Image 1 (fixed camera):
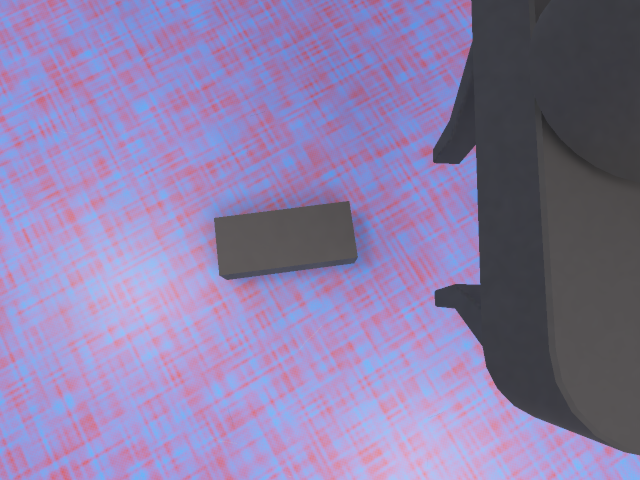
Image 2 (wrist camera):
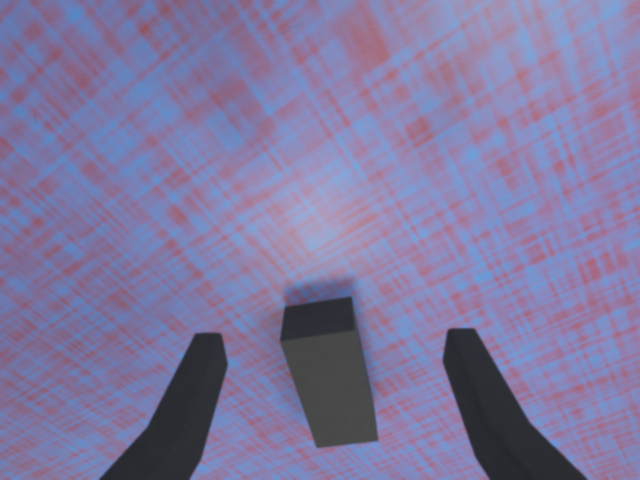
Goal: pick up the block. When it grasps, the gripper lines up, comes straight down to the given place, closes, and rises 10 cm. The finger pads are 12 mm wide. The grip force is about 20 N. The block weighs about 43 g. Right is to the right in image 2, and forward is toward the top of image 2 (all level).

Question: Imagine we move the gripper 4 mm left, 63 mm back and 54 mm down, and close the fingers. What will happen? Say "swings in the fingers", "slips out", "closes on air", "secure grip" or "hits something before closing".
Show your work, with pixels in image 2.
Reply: Open fingertips: (258, 363) and (382, 361)
Their height above the table: 12 mm
Way in: clear.
The fingers overlap it by 10 mm from their tips.
Width at the pads: 32 mm
Once gripped, the pads press on it about 10° from head-on.
Weight: about 43 g
Center of mass: (333, 376), 10 mm horizontally from the middle of where it's gripped
The pads can hold that.
Answer: secure grip

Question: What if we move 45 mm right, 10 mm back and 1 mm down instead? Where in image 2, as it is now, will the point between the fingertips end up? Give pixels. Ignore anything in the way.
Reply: (500, 374)

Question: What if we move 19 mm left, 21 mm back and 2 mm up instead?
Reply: (263, 406)

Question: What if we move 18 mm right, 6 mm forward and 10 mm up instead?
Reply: (415, 363)

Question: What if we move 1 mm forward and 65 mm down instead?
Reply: (331, 228)

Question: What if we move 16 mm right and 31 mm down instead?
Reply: (383, 279)

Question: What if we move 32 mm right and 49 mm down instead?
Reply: (418, 250)

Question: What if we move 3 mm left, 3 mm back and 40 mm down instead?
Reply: (323, 271)
